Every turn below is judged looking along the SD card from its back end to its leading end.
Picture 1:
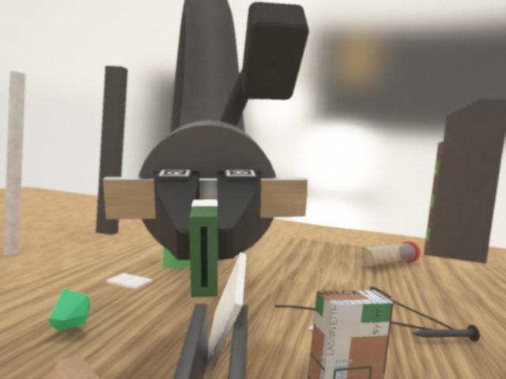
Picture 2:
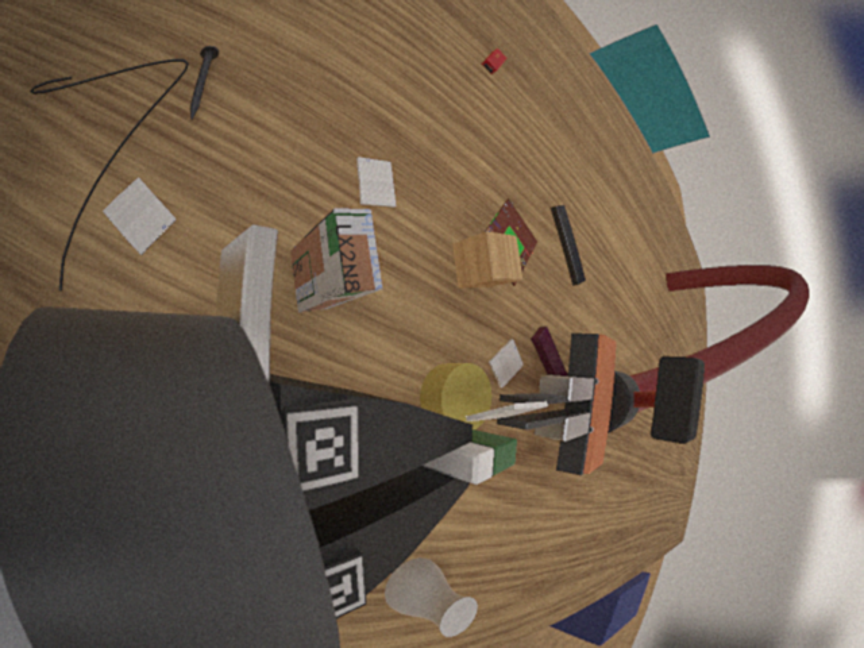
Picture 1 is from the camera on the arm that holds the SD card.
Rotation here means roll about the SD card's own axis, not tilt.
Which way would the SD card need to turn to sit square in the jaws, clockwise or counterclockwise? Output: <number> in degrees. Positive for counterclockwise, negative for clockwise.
20.9
